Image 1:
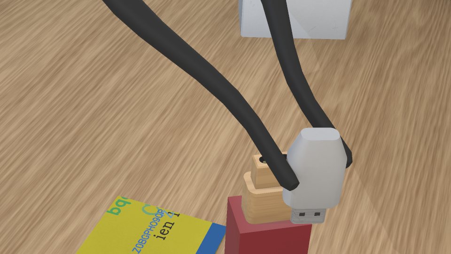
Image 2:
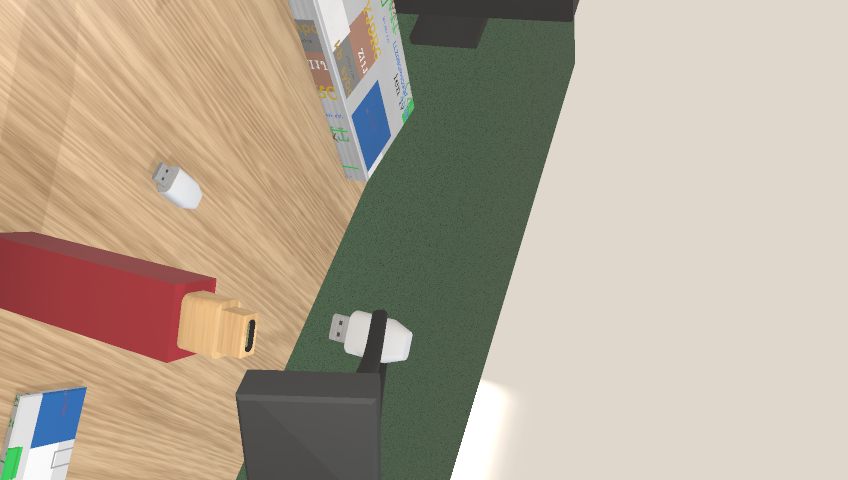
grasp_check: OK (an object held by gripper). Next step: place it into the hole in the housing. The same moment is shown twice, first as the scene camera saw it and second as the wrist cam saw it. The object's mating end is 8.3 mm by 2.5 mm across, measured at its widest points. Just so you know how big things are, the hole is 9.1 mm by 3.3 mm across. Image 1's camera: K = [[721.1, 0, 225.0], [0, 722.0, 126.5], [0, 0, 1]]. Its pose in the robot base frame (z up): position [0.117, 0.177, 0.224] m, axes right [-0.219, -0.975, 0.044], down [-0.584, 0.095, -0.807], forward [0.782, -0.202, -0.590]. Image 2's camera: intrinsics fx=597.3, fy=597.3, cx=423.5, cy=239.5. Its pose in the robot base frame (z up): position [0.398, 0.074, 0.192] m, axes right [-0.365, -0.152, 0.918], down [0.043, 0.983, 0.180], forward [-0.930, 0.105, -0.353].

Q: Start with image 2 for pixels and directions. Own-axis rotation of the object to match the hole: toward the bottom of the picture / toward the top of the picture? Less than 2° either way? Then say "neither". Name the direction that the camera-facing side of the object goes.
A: down

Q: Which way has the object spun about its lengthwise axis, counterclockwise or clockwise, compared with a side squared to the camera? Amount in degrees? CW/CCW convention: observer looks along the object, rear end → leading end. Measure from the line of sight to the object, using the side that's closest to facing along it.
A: 8.9° counterclockwise

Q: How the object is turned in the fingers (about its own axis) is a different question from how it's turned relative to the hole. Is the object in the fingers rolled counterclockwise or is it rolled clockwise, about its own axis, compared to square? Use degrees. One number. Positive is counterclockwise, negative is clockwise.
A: -27.9

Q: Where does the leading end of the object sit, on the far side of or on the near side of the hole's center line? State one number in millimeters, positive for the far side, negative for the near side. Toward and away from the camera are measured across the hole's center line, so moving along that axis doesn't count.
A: 31

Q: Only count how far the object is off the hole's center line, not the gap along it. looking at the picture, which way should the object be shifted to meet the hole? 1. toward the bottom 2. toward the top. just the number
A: 1

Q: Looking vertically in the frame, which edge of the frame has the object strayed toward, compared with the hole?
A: The top edge
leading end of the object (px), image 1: (307, 220)
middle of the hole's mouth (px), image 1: (274, 158)
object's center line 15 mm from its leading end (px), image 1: (314, 172)
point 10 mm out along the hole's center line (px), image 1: (277, 130)
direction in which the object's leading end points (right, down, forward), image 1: [-0.04, 0.81, 0.59]
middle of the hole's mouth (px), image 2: (250, 335)
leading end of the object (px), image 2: (332, 326)
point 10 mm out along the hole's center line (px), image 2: (281, 344)
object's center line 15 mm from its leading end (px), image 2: (374, 337)
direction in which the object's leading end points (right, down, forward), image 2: [-0.92, -0.18, 0.35]
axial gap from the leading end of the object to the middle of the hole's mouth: 7 mm
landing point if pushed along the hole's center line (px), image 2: (314, 321)
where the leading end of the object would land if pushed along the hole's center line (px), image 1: (304, 240)

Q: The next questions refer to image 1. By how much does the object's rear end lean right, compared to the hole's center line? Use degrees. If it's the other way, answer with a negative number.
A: 0.0

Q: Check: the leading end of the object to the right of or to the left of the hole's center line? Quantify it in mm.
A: 10 mm right

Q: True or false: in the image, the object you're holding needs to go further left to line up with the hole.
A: True
